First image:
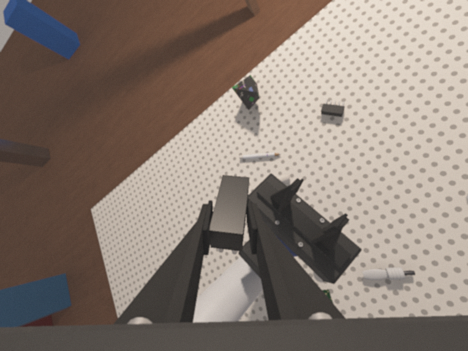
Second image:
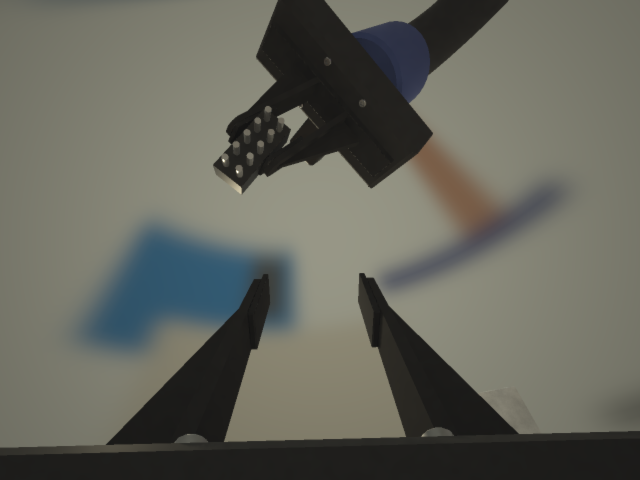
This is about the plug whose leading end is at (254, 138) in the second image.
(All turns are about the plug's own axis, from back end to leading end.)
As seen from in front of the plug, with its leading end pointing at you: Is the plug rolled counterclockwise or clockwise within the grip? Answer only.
counterclockwise
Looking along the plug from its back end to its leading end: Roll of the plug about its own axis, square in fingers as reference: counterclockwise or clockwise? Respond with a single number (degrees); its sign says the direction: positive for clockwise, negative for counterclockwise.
9
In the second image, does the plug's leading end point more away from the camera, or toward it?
toward
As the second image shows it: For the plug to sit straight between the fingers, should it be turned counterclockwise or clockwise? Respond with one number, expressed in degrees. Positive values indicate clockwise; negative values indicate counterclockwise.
9
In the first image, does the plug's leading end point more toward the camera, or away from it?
away
